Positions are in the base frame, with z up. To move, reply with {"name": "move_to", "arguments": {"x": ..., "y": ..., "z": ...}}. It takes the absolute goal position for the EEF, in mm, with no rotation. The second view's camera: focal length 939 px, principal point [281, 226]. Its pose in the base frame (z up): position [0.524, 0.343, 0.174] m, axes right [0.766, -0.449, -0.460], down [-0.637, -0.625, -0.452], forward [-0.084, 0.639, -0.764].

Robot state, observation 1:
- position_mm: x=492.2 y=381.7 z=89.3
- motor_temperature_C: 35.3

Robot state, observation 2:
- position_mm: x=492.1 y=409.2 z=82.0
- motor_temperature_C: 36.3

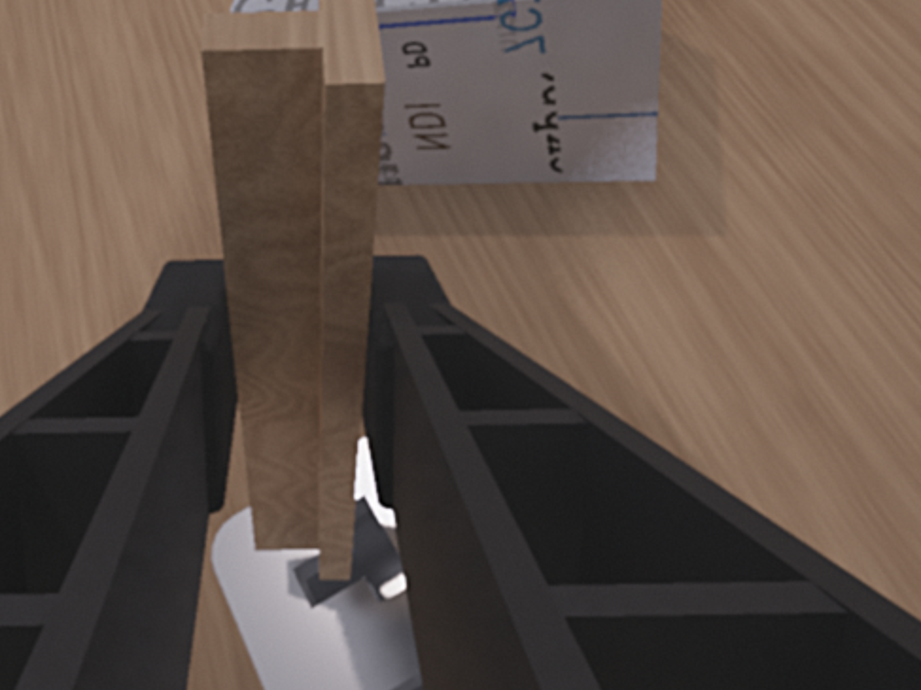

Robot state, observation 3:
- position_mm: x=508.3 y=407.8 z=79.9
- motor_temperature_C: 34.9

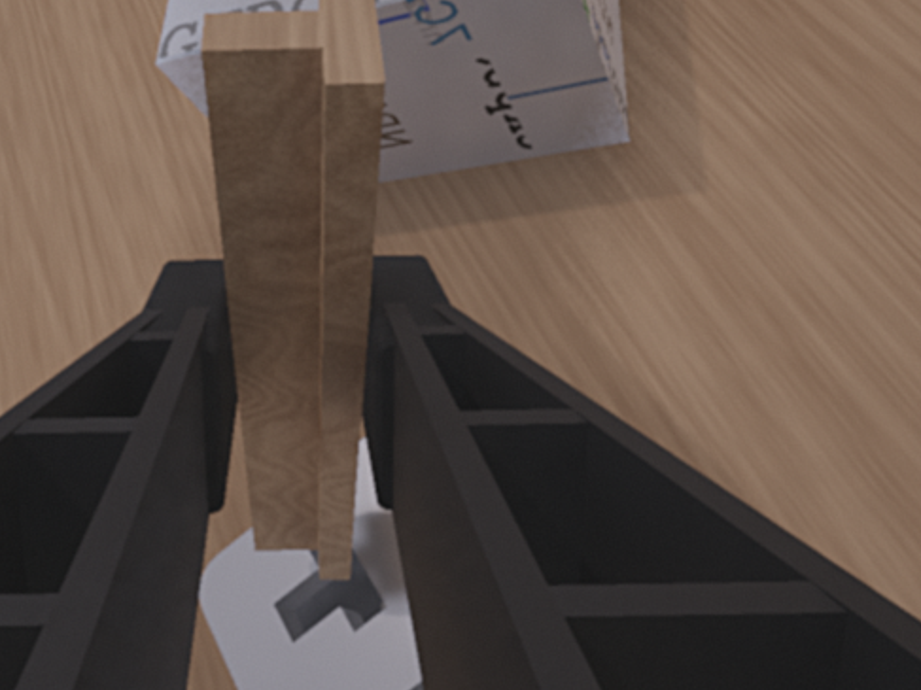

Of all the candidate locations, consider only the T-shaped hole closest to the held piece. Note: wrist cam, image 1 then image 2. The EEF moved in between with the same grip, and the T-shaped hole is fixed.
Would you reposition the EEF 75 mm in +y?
{"name": "move_to", "arguments": {"x": 508.3, "y": 482.8, "z": 79.9}}
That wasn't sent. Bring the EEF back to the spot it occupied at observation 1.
{"name": "move_to", "arguments": {"x": 492.2, "y": 381.7, "z": 89.3}}
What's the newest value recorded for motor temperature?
34.9 C
